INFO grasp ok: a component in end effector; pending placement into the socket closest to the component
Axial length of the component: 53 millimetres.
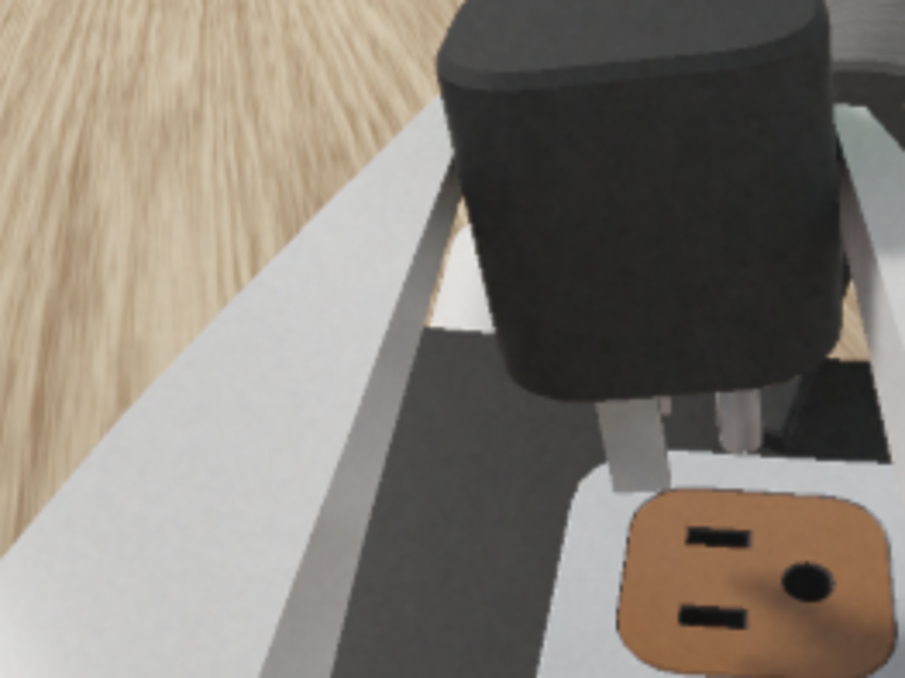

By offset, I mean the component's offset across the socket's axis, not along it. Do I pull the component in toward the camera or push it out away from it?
Pull it in toward the camera, 4.2 mm.
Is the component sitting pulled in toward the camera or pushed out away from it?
Pushed out away from the camera, 4.2 mm.
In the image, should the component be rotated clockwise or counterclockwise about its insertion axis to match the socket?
clockwise
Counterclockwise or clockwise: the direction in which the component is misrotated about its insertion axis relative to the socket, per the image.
counterclockwise
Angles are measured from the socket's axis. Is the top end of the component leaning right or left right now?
Left
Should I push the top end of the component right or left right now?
Right
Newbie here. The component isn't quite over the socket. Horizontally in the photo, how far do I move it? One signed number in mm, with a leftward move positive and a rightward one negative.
-9.5 mm
